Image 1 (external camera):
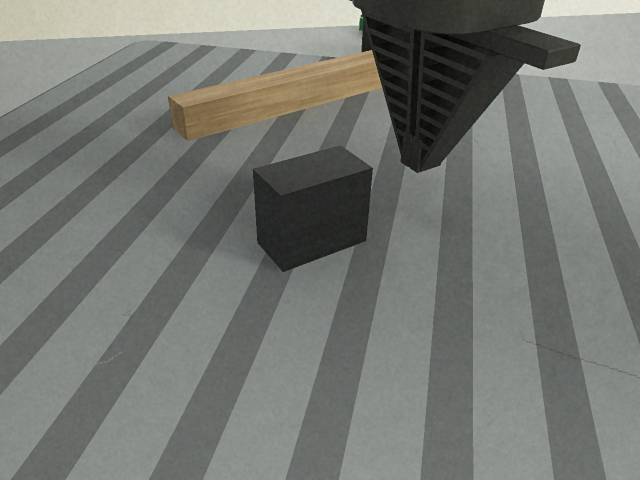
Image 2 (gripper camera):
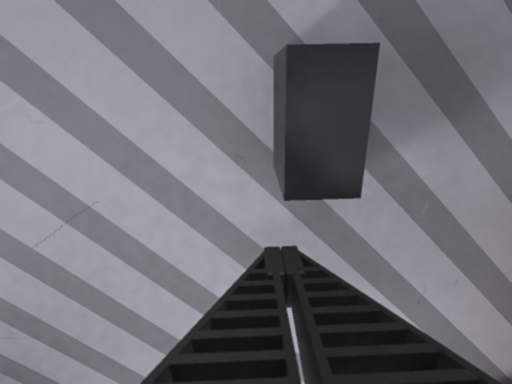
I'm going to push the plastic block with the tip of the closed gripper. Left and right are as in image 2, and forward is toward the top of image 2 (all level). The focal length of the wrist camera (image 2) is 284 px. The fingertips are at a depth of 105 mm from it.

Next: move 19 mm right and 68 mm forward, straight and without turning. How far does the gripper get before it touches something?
About 21 mm

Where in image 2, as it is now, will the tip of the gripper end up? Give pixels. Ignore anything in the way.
(355, 59)

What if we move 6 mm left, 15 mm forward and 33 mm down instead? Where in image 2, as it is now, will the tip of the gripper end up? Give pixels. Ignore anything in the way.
(259, 190)

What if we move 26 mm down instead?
(274, 227)
